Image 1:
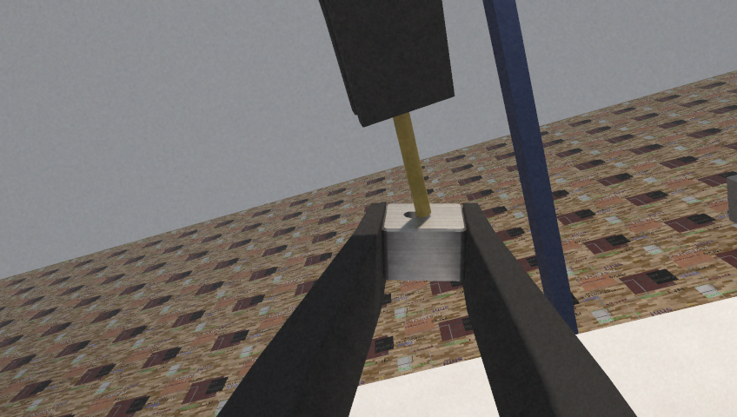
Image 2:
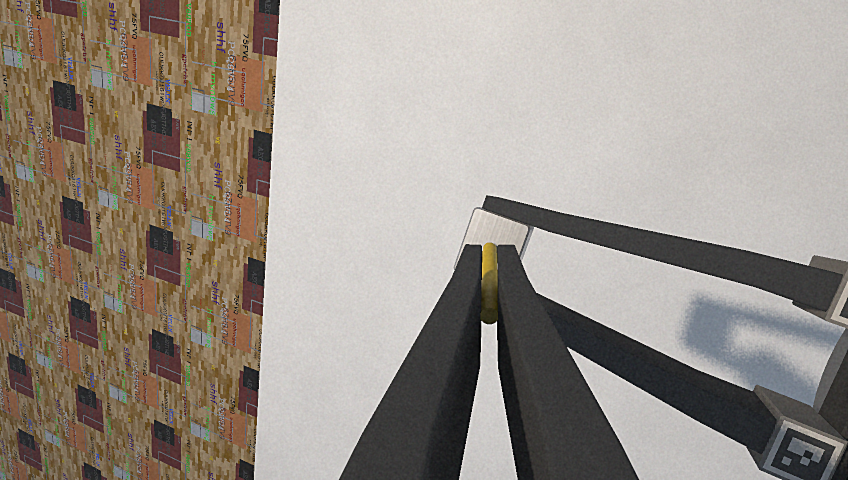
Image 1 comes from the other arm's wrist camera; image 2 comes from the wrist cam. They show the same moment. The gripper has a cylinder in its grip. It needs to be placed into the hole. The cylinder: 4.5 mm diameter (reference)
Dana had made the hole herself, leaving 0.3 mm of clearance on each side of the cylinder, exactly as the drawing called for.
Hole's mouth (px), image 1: (412, 214)
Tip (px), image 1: (423, 212)
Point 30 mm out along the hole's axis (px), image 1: (411, 112)
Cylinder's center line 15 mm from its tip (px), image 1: (413, 168)
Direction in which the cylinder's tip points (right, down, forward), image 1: [0.25, 0.81, 0.54]
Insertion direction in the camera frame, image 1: [0.04, 0.93, 0.37]
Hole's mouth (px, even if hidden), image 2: (485, 257)
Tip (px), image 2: (489, 248)
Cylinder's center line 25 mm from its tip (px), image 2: (489, 276)
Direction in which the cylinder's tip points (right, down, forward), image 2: [0.11, -0.30, 0.95]
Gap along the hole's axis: 0.7 mm
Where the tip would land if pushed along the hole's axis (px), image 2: (490, 248)
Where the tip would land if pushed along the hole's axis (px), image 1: (423, 215)
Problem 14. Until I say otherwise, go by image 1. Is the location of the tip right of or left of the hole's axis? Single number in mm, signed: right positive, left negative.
3.3
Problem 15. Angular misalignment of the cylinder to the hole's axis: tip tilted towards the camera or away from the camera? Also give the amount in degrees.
13° away
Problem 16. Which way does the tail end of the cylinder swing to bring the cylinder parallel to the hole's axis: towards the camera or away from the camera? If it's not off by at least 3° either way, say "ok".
Away
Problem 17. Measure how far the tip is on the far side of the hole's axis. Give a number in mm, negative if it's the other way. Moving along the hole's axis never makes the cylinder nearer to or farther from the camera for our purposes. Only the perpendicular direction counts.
-0.3
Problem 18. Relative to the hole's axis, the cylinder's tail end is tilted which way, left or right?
Left
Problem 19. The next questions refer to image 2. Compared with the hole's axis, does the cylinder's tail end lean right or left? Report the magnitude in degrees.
8° right
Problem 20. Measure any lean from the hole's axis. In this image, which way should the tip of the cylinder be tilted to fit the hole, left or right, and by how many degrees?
Right, 8 degrees
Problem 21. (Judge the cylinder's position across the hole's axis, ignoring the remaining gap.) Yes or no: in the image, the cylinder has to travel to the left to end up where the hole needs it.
Yes
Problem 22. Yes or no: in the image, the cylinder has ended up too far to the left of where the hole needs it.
No
